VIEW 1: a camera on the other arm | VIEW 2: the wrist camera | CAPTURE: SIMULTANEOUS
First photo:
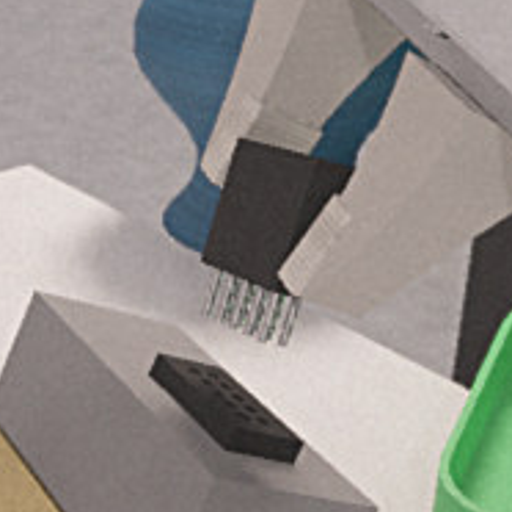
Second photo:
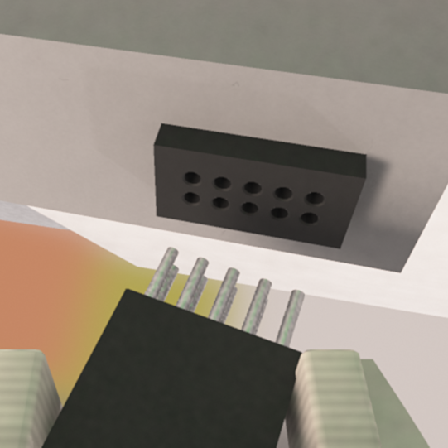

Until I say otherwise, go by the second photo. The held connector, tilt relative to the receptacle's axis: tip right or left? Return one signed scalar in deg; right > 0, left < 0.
10

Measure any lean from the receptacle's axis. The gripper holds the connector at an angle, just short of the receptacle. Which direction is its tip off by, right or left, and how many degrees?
Right, 10 degrees

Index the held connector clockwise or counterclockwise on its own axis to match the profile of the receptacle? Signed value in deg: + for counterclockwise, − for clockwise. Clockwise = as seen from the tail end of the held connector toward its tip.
0

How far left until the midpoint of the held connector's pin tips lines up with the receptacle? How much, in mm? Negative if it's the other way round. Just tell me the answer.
-0.5

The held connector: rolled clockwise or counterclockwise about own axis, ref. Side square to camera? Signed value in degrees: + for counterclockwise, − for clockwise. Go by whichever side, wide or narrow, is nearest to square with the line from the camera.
8

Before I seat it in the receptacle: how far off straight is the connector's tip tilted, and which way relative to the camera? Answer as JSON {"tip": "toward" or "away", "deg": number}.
{"tip": "toward", "deg": 3}

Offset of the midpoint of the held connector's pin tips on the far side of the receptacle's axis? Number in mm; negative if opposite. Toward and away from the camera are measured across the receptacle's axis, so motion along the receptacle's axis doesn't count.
3.8
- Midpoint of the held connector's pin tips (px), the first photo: [242, 330]
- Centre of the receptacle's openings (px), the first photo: [229, 395]
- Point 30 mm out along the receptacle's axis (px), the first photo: [292, 264]
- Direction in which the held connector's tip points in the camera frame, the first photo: [-0.27, 0.94, 0.22]
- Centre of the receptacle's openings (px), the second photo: [251, 199]
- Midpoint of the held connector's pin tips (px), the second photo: [232, 280]
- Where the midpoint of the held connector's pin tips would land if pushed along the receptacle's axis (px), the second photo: [245, 213]
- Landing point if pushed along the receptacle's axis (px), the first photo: [213, 391]

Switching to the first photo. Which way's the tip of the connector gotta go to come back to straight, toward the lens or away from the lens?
Away

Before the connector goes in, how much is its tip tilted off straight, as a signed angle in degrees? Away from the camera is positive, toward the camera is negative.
-6°
